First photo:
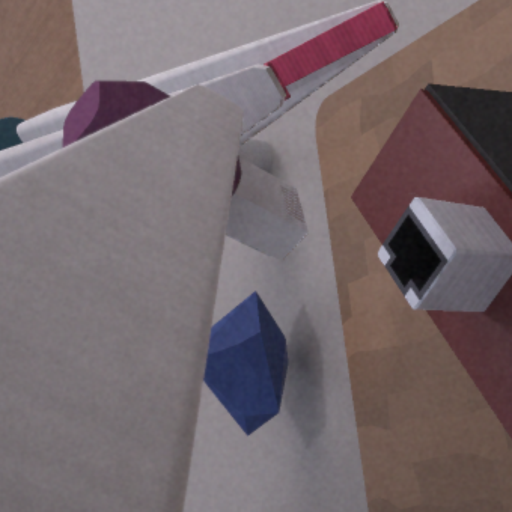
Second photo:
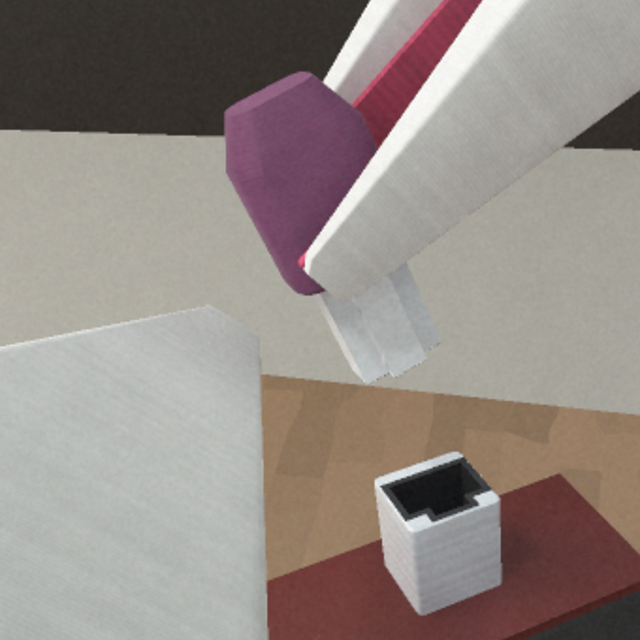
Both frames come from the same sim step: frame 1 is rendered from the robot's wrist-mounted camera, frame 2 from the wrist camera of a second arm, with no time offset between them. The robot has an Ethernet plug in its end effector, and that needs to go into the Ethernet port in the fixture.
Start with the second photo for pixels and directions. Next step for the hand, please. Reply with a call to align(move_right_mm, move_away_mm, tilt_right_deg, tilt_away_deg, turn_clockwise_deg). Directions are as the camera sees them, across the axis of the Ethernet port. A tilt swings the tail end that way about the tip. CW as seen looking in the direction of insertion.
align(3.8, 1.6, 19, -5, -2)
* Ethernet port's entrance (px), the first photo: (414, 252)
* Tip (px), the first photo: (290, 224)
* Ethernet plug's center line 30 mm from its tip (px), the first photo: (123, 136)
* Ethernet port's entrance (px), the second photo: (435, 488)
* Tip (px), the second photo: (397, 357)
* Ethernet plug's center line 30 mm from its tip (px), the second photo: (294, 146)
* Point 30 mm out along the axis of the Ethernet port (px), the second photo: (421, 313)
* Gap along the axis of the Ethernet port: 24.6 mm
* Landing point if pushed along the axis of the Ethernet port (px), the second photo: (411, 497)
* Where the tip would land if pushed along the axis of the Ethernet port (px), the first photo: (403, 237)

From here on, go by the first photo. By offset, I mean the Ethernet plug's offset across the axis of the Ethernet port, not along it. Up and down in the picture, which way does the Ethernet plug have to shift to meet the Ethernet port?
Down

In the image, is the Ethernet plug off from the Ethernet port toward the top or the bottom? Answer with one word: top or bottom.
top

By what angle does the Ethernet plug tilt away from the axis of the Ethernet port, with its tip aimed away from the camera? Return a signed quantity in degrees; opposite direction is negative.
-5

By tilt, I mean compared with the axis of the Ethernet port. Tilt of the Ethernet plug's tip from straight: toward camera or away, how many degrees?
Toward, 5°
